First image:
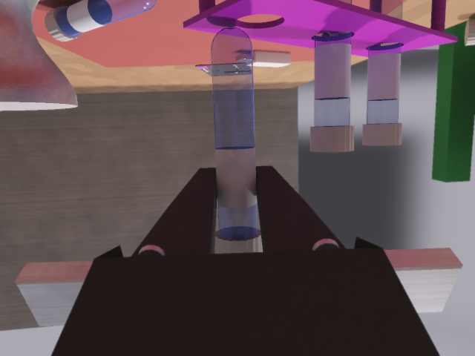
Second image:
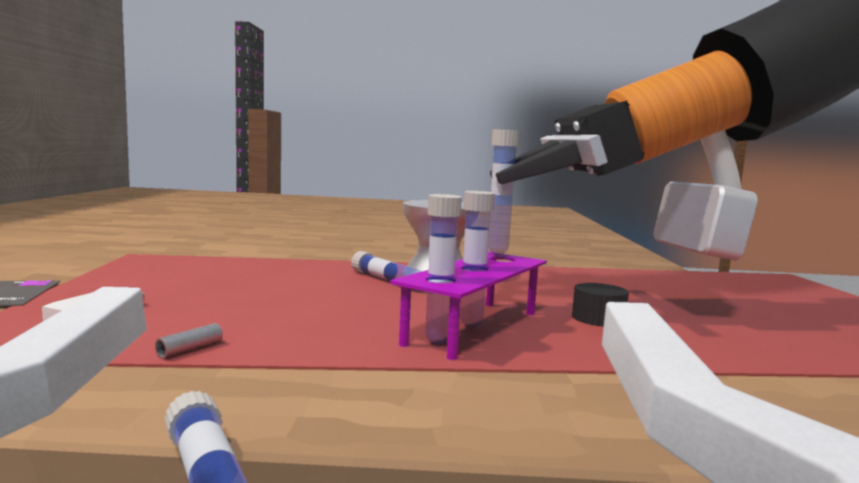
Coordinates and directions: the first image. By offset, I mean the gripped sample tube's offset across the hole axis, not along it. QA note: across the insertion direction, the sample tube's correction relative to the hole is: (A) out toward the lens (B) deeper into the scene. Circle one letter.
A

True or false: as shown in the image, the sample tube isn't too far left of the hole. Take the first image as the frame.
False

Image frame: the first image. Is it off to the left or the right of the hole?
left

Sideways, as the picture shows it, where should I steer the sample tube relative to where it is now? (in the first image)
Further right
